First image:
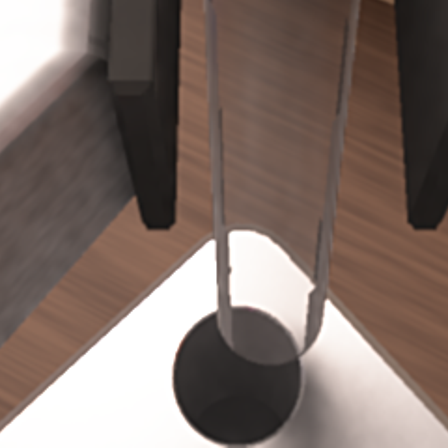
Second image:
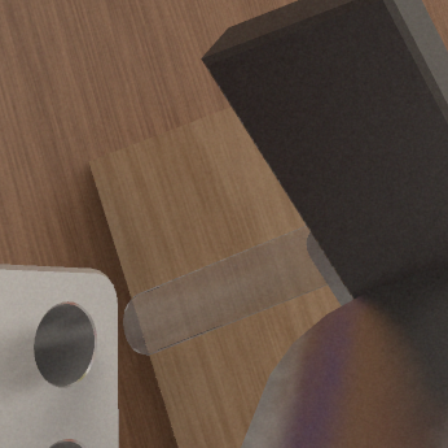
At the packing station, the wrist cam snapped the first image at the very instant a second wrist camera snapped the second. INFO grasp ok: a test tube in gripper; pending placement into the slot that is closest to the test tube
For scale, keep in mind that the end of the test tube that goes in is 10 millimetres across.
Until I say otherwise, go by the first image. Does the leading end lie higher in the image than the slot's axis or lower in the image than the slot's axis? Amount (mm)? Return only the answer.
2.8 mm higher
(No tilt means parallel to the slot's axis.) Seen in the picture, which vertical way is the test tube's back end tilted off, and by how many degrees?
Up, 7°
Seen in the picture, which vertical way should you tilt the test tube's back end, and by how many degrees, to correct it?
Down, 7°
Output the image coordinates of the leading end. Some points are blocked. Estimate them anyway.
[270, 313]
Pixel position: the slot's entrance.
[237, 374]
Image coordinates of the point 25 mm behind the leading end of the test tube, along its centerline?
[274, 194]
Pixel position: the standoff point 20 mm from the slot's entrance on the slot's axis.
[237, 322]
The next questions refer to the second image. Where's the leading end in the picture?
[141, 325]
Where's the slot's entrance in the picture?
[66, 343]
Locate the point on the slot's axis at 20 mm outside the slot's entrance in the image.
[163, 313]
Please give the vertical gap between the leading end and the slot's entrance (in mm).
11.8
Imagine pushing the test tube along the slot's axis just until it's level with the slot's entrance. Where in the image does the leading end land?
[86, 342]
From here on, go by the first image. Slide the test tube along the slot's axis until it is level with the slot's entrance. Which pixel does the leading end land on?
[268, 344]
